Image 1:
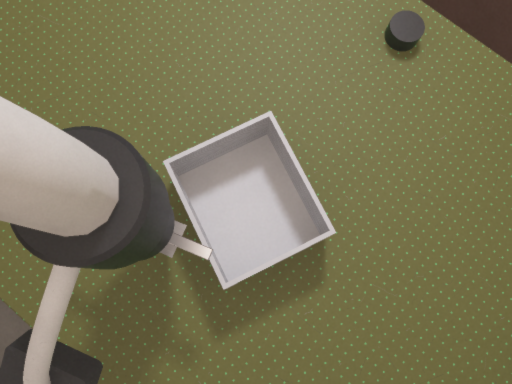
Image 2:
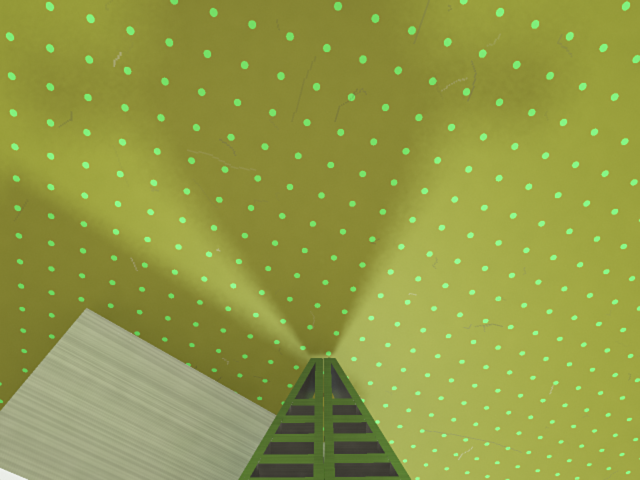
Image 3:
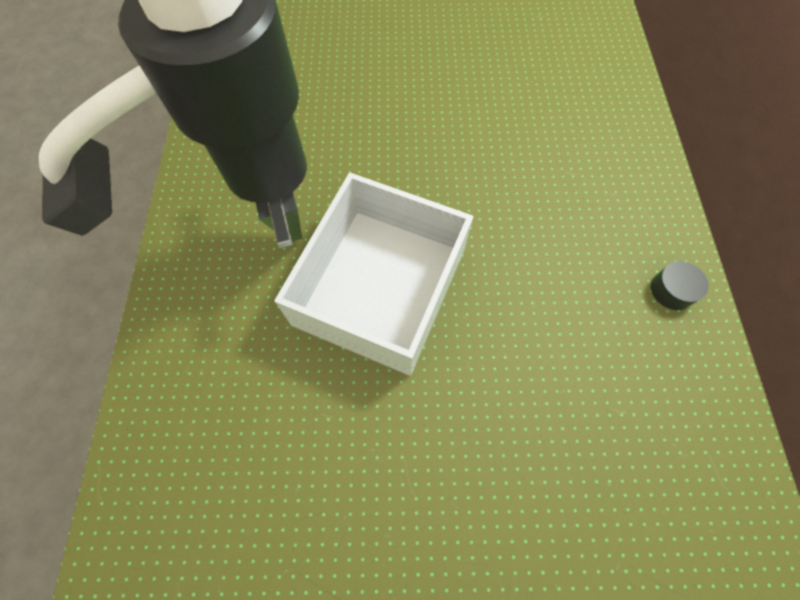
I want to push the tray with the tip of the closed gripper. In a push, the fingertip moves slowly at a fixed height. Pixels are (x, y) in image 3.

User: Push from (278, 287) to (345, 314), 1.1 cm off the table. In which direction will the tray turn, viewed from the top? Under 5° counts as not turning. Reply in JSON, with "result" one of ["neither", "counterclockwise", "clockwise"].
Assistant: {"result": "counterclockwise"}
